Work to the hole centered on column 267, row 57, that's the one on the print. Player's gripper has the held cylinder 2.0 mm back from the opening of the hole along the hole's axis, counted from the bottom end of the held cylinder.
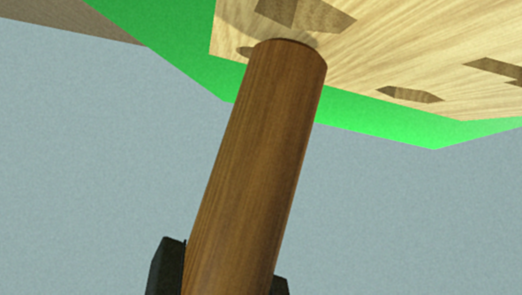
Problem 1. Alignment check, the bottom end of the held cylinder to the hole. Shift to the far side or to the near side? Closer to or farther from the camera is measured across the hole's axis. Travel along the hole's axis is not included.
far side
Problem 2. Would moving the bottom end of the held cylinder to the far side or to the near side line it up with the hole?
far side
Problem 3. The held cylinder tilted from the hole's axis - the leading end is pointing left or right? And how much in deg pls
right, 3.2°
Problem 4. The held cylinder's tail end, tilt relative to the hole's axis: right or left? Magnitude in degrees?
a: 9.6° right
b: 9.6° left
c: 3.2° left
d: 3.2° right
c
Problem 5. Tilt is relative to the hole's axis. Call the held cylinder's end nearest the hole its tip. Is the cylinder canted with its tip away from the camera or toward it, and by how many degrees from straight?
Tip away from the camera, 12.3°
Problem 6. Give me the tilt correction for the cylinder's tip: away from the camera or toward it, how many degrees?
Toward the camera, 12.3°
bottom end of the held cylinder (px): (291, 54)
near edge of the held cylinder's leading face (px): (295, 40)
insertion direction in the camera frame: [0.25, -0.96, 0.14]
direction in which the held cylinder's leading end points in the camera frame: [0.31, -0.89, 0.34]
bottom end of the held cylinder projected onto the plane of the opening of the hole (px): (292, 47)
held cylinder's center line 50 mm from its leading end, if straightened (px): (247, 235)
